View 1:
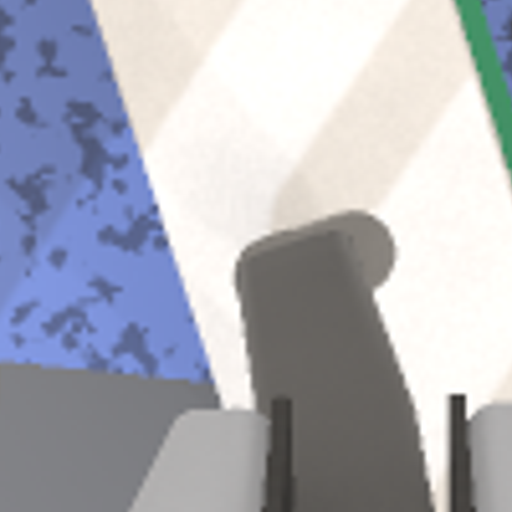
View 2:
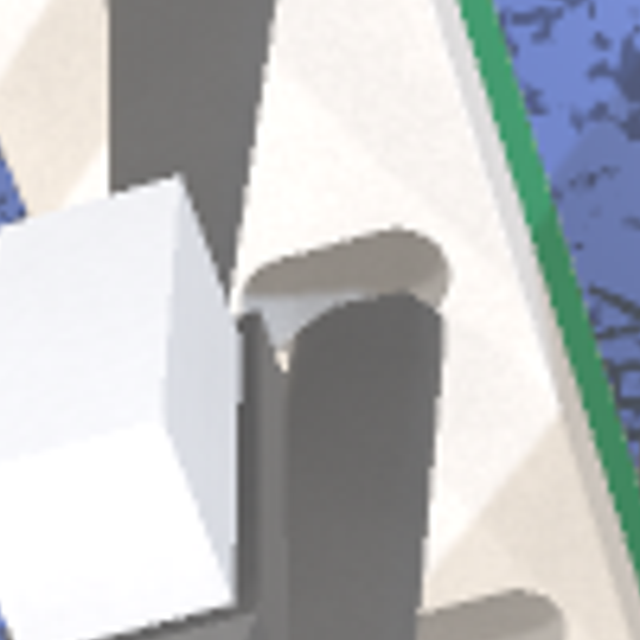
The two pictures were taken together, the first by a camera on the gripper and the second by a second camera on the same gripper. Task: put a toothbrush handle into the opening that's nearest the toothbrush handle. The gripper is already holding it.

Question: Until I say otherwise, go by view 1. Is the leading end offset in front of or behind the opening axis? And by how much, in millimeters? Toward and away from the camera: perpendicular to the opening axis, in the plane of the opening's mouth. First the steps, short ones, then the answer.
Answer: View 1: leading end at (293, 253), opening at (314, 265)
View 2: leading end at (372, 311), opening at (344, 291)
Let g be the gap along the axis, d the offset away from view 1's camera, and s the offset to the right in view 1
s ≈ -2.4 mm
In view 1 it looks -1.0 mm out along the axis: 0.28 g + 0.96 d + 0.02 s = -1.0
In view 2 it looks 1.7 mm out along the axis: 0.49 g - 0.86 d - 0.16 s = 1.7
Solving: g = 0.6 mm, d = -1.2 mm
Answer: In front, 1.2 mm
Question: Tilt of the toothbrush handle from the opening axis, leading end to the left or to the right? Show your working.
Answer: Leading end at (293, 253)
50 mm back along its center line: (337, 426)
If it were straight, that would be at (267, 429)
The difference has a component of 68.9 px to the right
At about 12.67 px/mm, that's 68.9 / 12.67 = 5.4 mm
Its rear end leans asin(5.4 / 50) = 6° that way, so its leading end points to the left
Answer: Left
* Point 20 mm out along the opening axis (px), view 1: (308, 325)
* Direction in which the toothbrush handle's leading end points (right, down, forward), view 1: [-0.13, -0.05, 0.99]
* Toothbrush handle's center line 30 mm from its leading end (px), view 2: (340, 526)
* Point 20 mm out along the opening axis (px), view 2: (352, 426)
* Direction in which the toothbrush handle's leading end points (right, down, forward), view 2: [0.09, -0.41, 0.91]
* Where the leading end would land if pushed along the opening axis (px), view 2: (371, 307)
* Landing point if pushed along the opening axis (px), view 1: (293, 251)
